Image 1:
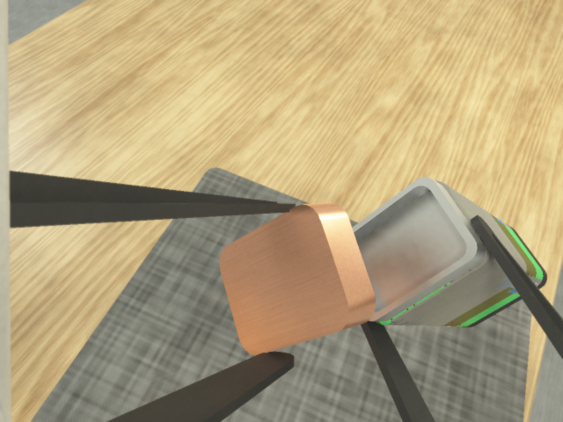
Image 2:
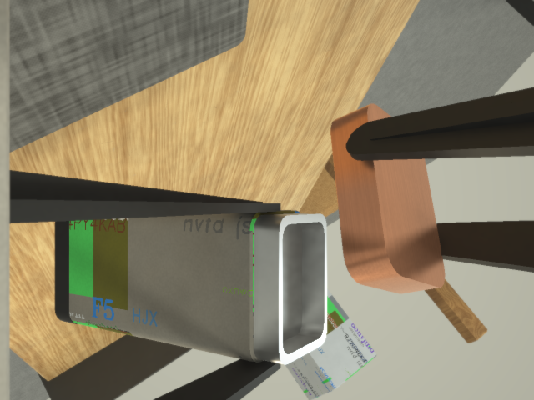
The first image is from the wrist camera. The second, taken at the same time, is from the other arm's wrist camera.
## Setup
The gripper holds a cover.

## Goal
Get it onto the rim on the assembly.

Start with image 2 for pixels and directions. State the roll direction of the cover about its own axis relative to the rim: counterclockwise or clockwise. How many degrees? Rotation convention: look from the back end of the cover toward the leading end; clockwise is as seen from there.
Clockwise, 16°
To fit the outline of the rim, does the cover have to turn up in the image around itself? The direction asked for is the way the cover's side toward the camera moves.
No
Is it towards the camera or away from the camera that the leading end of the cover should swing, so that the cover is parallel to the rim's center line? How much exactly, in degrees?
Towards, 7°
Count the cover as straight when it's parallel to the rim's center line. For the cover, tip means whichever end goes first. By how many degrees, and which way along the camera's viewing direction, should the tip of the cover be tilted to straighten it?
7° toward the camera
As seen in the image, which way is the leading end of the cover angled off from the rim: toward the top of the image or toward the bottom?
bottom
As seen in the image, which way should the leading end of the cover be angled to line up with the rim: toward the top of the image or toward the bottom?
top
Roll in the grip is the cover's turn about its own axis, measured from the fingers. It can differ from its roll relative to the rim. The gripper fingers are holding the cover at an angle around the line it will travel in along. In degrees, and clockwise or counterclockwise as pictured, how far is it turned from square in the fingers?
23 degrees, counterclockwise
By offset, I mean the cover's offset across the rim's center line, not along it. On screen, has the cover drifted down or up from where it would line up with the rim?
Up
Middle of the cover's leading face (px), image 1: [303, 278]
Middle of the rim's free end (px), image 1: [396, 249]
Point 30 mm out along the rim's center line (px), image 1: [353, 236]
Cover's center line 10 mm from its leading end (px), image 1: [281, 283]
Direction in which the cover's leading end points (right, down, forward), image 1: [0.72, -0.06, 0.69]
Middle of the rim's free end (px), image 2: [305, 284]
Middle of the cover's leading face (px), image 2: [369, 207]
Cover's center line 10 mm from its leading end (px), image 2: [400, 198]
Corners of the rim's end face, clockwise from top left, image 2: [279, 215], [326, 213], [326, 342], [279, 368]
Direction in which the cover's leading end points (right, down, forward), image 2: [-0.75, 0.27, 0.60]
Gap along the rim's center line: 21.0 mm
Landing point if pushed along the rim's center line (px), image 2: [308, 206]
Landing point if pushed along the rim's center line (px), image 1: [336, 283]
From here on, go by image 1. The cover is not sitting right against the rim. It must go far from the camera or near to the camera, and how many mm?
Near to the camera, by 19.8 mm.
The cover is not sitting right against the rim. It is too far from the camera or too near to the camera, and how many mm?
Too far from the camera, by 19.8 mm.
